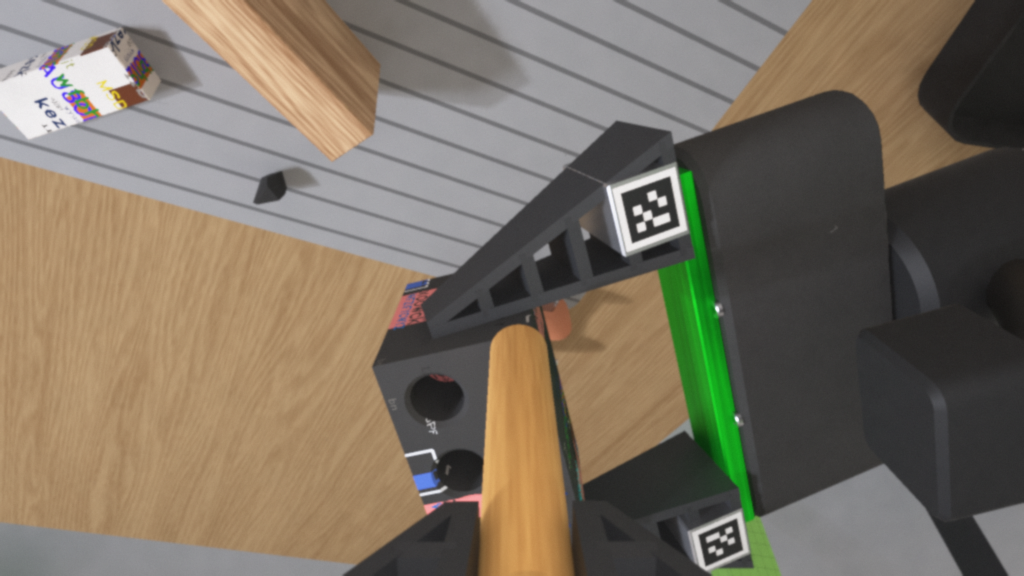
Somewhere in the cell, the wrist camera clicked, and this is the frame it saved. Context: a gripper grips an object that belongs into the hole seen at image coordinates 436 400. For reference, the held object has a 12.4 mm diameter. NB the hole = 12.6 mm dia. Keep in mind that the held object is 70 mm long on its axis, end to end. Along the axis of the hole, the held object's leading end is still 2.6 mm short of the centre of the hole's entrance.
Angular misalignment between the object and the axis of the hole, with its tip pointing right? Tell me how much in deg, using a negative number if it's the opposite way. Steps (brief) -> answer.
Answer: Tip at [518, 350]
50 mm back along its center line: [523, 500]
If it were straight, that would be at [516, 507]
The difference has a component of 5.5 px right
At about 6.74 px/mm, that's 5.5 / 6.74 = 0.8 mm
Its tail end leans asin(0.8 / 50) = 1° that way, so its tip points left
=> -1
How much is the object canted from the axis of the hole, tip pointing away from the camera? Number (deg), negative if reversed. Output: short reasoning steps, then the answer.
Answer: If it were straight, the object would be seen about 28° from end-on
It's seen about 26° from end-on
Its tail end leans 28 - 26 = 2° towards the camera, so its tip points away from the camera
=> 2
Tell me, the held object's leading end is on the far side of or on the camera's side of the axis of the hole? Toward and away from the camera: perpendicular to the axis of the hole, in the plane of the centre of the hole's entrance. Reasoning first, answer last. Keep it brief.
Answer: Tip at [518, 350], hole at [436, 400]
Gap along the axis ≈ 2.6 mm
Pushed straight in, it lands at [518, 345]
Its miss has a component of 65.3 px towards the camera
Scale that way ≈ 3.87 px/mm
Offset = 65.3 / 3.87 = 16.9 mm
=> Camera's side
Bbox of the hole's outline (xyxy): [409, 377, 463, 423]
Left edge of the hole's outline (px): [409, 397]
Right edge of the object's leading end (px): [546, 353]
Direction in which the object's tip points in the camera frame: [-0.01, -0.36, 0.93]
